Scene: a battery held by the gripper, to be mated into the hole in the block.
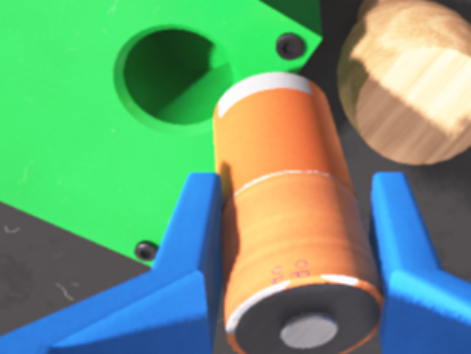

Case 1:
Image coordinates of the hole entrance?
(177, 83)

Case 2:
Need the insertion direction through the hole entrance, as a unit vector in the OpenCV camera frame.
[0.00, -0.47, 0.88]

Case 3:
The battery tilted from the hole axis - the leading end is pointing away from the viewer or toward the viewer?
Toward

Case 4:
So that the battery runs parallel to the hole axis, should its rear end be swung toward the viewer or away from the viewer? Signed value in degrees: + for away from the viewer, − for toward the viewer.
-8

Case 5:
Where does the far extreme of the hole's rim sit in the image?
(169, 128)

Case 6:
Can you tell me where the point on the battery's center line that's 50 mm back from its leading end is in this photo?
(308, 326)

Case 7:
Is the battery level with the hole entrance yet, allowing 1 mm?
No

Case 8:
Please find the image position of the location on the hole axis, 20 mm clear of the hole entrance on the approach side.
(160, 128)

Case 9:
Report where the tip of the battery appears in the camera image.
(272, 117)

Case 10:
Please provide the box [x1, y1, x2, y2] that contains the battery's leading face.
[214, 71, 328, 158]

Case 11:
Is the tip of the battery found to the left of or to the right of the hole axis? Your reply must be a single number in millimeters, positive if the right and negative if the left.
23

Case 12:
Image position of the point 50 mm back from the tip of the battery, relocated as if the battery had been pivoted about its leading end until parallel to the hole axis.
(259, 295)

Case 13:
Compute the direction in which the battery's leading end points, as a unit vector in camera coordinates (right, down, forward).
[-0.15, -0.61, 0.78]

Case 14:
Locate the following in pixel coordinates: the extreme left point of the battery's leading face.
(214, 112)

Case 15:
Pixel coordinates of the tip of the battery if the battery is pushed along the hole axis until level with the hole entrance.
(273, 91)
